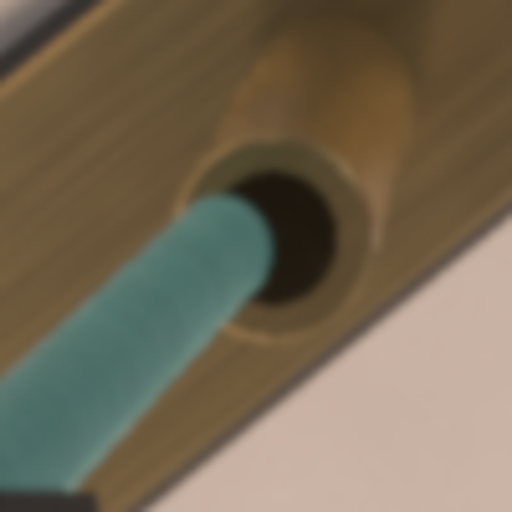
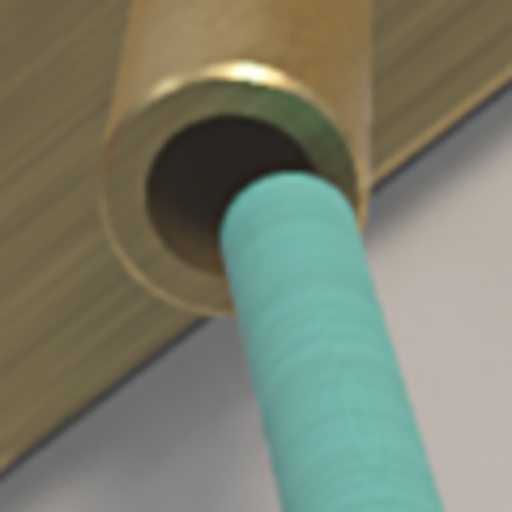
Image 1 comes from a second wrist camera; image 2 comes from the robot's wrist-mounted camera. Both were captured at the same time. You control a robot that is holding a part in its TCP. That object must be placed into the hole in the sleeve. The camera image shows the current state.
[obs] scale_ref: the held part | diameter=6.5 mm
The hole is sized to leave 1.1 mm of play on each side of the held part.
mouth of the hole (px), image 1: x=273, y=238
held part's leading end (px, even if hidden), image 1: x=223, y=246
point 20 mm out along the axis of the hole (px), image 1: x=238, y=320
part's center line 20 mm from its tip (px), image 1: x=139, y=330
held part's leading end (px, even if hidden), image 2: x=288, y=233
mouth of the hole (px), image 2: x=232, y=196
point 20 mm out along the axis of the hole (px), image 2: x=214, y=363
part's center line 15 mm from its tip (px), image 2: x=322, y=359
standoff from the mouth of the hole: 4.0 mm
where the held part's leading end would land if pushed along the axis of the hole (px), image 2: x=290, y=202
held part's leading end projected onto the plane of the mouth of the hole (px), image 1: x=230, y=231

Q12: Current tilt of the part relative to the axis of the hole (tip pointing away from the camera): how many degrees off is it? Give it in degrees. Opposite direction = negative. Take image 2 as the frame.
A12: +1

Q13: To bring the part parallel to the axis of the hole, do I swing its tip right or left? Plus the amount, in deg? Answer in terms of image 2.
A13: 7° right

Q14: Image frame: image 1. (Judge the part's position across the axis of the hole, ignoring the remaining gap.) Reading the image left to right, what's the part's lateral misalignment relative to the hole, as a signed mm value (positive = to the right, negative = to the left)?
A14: -2.8 mm

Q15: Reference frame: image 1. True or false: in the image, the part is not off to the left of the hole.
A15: False
